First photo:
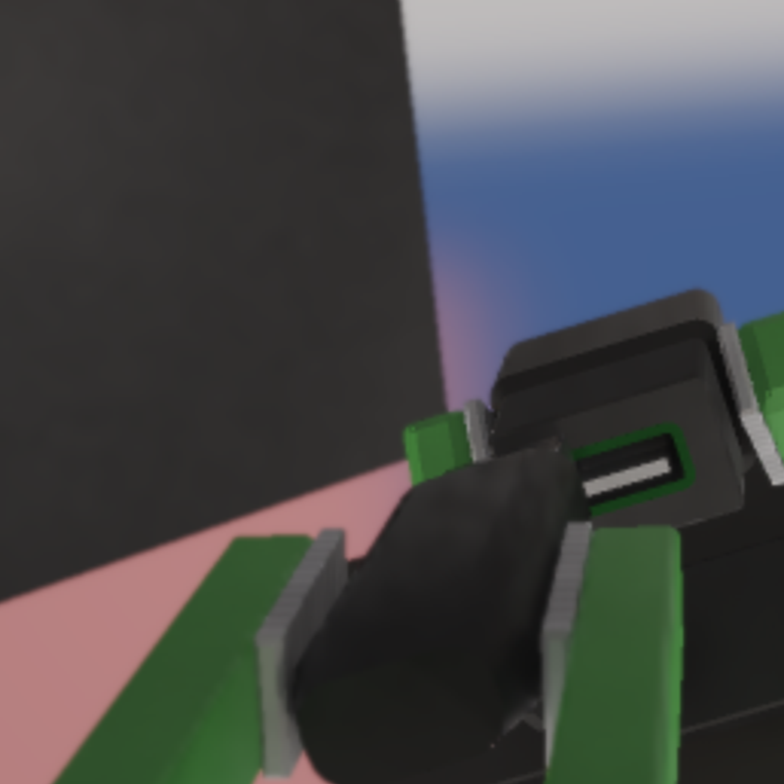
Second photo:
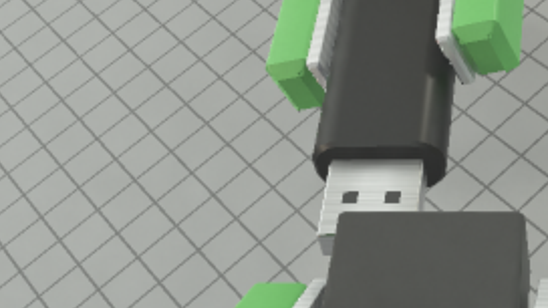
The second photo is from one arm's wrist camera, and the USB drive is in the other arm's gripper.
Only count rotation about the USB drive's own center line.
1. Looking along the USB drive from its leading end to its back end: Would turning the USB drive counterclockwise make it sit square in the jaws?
Yes
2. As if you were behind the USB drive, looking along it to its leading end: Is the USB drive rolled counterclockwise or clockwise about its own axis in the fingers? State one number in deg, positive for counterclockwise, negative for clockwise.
17
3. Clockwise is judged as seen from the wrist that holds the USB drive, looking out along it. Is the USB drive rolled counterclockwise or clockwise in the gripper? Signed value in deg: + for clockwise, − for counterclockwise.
-17
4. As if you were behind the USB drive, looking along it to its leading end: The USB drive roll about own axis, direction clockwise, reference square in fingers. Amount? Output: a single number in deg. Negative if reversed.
-17
